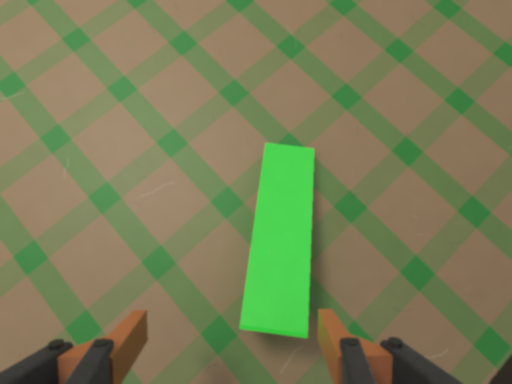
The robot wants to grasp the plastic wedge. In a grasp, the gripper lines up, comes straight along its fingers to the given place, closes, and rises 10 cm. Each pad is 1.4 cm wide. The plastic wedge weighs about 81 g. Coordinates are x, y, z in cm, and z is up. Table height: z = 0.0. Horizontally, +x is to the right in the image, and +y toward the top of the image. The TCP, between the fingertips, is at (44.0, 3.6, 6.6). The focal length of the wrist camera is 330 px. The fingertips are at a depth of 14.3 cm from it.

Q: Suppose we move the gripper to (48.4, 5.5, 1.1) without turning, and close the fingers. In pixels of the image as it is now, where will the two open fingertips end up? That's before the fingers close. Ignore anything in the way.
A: (251, 279) and (372, 278)

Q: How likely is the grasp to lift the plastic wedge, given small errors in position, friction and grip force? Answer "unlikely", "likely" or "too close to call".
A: unlikely

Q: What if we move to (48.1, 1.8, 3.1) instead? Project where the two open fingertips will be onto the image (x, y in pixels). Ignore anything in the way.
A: (245, 353) and (386, 353)

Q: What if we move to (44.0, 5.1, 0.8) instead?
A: (179, 286) and (299, 286)

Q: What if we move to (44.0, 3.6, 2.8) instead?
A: (169, 316) and (305, 315)

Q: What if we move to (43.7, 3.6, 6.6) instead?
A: (142, 325) and (312, 324)

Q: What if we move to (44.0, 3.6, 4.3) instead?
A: (161, 319) and (309, 318)

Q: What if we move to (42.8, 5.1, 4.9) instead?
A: (137, 288) and (287, 287)
